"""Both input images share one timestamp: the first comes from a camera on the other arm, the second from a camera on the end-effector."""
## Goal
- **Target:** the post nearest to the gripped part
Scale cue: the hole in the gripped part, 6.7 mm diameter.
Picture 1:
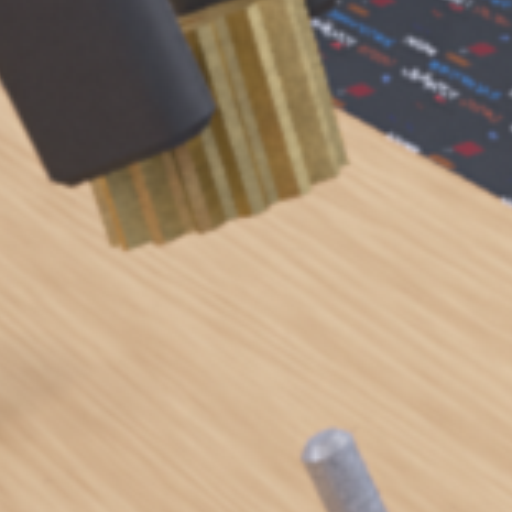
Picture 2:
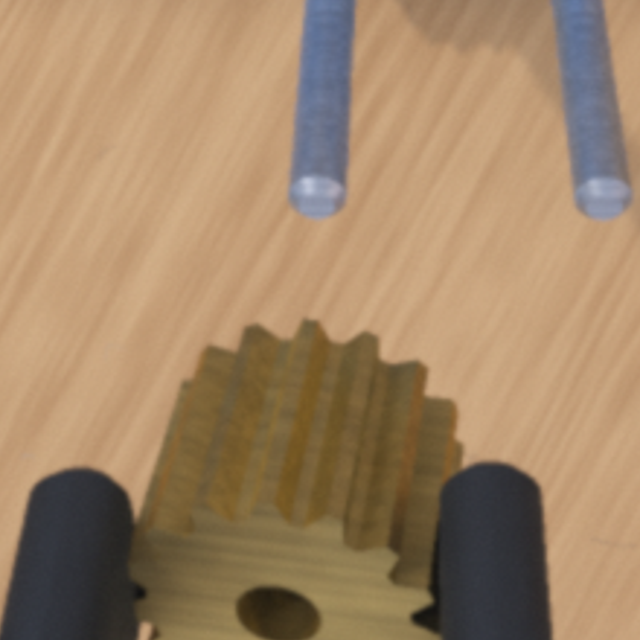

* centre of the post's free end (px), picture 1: [321, 437]
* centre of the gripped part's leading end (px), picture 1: [228, 204]
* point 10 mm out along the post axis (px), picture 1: [283, 356]
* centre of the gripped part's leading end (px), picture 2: [320, 426]
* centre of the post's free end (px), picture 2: [316, 206]
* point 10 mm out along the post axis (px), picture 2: [311, 285]
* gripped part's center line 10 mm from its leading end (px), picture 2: [297, 528]
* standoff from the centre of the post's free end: 27.7 mm
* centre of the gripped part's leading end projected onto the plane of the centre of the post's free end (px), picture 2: [333, 184]
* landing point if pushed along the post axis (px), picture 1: [339, 440]
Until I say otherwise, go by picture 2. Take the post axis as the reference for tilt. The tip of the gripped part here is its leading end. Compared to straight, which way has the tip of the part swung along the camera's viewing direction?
Away from the camera
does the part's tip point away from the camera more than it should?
yes
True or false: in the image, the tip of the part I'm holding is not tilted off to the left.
True
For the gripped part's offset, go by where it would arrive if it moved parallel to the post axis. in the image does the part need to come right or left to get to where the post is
left
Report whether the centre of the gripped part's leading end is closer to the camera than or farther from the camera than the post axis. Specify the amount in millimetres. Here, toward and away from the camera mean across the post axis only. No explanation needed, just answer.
3.2 mm closer
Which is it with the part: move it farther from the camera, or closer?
Move it farther from the camera, 3.2 mm.
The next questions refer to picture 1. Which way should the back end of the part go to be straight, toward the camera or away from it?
Toward the camera, by 4°.
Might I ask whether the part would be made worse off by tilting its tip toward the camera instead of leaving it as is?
Yes
